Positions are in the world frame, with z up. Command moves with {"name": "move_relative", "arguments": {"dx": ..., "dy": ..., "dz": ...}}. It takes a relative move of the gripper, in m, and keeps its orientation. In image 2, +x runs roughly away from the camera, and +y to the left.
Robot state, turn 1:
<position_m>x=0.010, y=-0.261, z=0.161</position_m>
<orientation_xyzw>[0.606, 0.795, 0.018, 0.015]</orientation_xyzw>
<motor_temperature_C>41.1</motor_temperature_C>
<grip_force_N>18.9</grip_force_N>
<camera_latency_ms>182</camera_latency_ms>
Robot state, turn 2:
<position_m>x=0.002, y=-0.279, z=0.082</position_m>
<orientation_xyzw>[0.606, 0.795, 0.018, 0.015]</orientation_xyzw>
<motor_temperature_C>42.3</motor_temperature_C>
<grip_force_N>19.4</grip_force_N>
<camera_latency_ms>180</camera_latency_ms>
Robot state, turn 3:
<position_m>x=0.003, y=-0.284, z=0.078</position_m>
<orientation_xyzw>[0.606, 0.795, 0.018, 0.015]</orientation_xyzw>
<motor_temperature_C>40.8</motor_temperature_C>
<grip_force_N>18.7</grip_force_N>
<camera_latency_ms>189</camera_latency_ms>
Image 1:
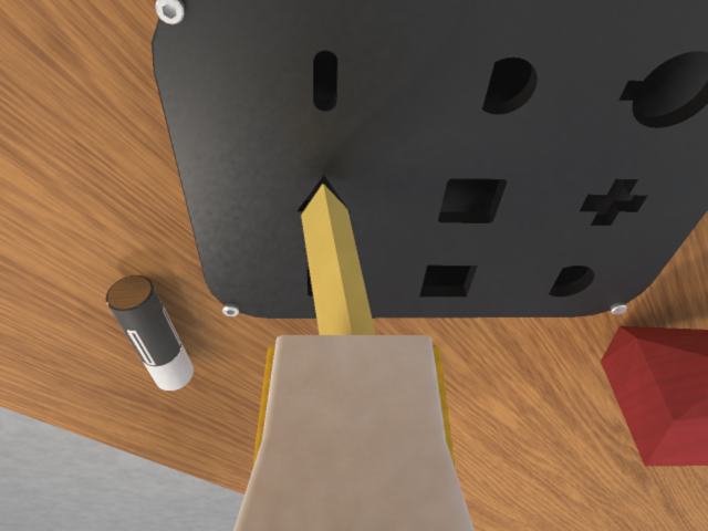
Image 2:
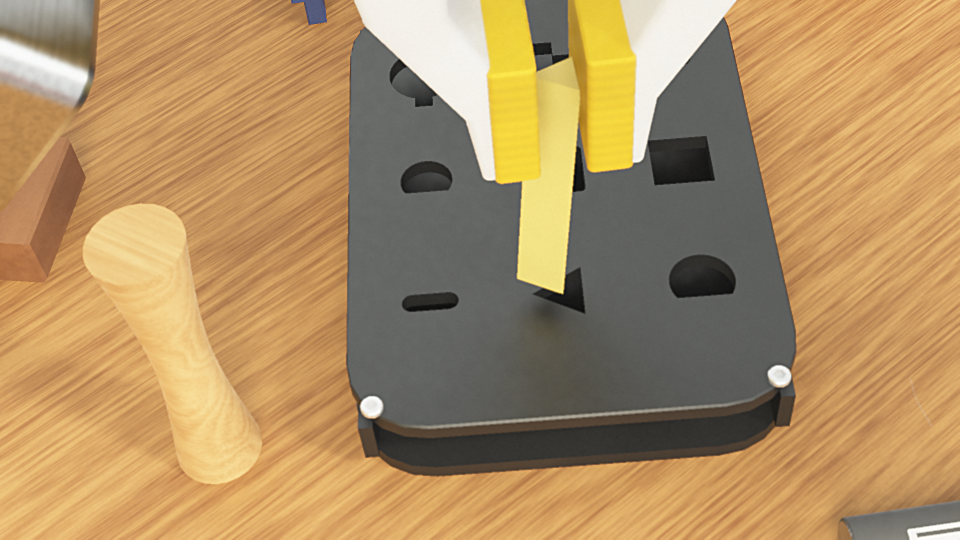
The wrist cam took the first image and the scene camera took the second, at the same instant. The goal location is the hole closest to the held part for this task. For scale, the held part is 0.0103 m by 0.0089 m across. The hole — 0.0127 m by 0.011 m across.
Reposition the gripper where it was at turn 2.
{"name": "move_relative", "arguments": {"dx": -0.001, "dy": 0.005, "dz": 0.004}}
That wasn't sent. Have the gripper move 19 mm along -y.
{"name": "move_relative", "arguments": {"dx": 0.000, "dy": -0.019, "dz": 0.000}}
